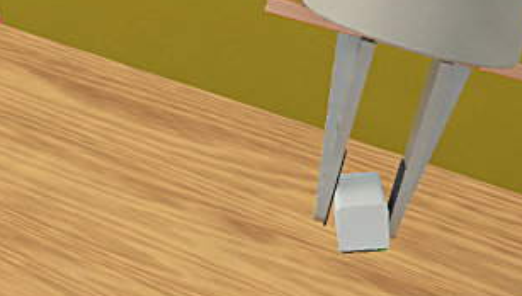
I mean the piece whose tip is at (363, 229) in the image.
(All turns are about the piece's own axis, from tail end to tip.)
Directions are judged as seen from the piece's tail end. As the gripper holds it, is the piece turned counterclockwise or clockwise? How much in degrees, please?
Clockwise, 18.1 degrees
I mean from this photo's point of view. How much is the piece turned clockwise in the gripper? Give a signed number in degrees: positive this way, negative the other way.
-18.1
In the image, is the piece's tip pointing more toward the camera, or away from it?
Toward
